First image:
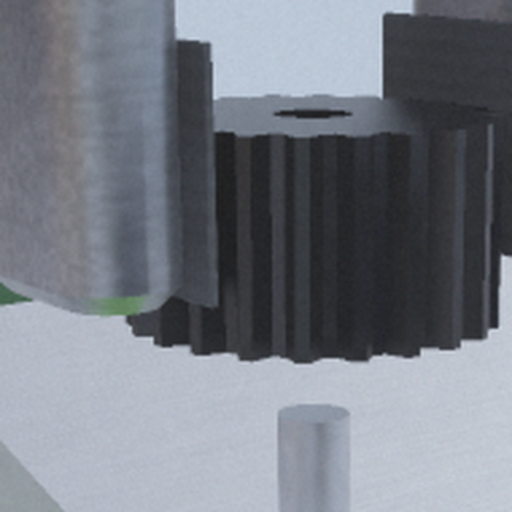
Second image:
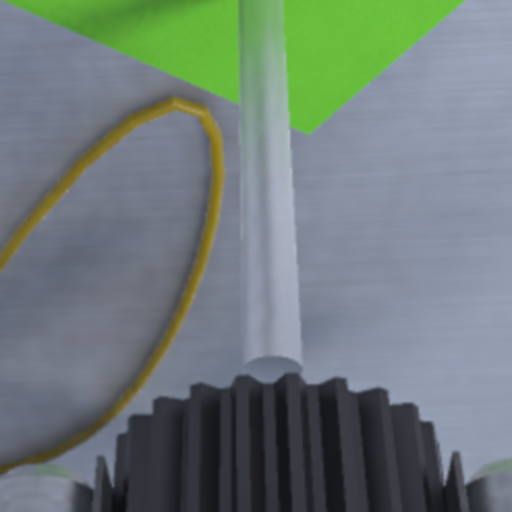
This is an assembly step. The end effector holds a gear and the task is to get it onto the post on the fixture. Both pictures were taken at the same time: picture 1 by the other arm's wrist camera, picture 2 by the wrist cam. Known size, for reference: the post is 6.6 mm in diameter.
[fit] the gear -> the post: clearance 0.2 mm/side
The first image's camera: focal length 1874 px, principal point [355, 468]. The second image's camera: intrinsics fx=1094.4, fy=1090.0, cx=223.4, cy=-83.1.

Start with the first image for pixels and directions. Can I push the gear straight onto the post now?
Yes. It's lined up and straight, so slide it straight on.
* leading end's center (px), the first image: [313, 319]
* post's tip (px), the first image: [313, 413]
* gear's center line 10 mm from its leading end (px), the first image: [312, 208]
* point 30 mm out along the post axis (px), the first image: [311, 78]
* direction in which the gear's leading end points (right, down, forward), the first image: [0.00, 0.96, 0.29]
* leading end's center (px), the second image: [276, 450]
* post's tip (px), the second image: [272, 370]
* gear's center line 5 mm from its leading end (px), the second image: [278, 500]
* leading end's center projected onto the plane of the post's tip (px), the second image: [273, 369]
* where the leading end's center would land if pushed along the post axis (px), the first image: [313, 412]
